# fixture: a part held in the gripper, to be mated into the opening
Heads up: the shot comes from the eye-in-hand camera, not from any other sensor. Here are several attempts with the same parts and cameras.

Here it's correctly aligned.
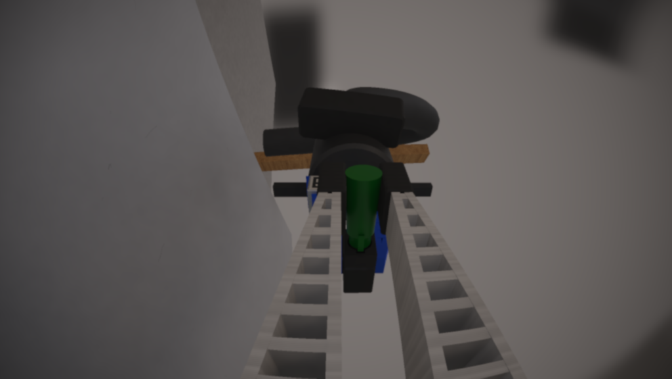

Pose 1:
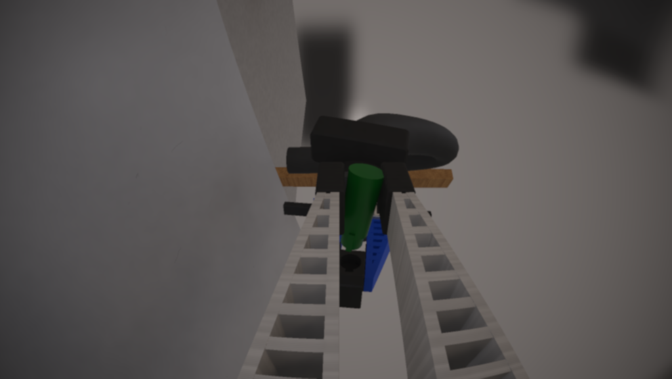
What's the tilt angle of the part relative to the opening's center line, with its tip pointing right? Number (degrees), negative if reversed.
-7.6

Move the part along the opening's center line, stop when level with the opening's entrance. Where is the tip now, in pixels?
x=350, y=270

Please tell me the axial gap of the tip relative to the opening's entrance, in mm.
17.7 mm

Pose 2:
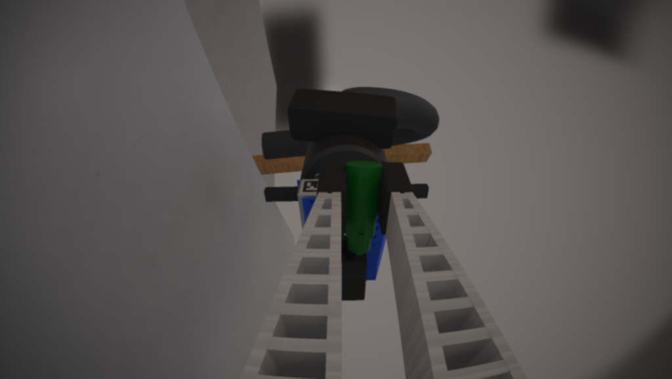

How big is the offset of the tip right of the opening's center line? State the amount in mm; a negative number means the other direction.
4.1

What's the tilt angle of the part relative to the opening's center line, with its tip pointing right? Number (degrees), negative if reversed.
-2.5

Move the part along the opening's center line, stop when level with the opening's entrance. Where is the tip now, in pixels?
x=358, y=250

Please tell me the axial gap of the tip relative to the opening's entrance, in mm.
1.5 mm

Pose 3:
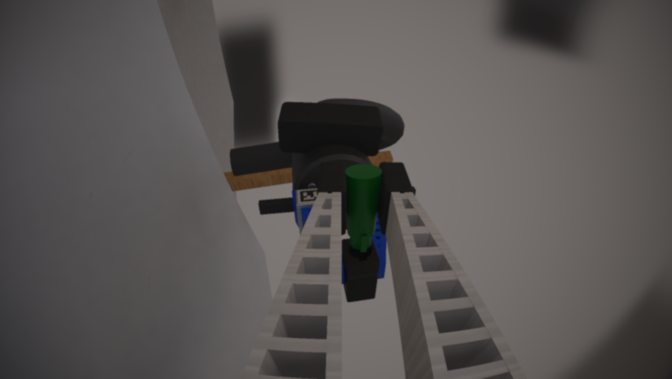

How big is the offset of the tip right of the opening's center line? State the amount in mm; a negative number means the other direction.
0.0

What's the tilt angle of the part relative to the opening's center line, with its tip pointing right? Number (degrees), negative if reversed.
0.1

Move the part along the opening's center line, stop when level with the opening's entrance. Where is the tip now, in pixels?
x=360, y=249

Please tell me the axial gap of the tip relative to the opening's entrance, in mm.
4.1 mm
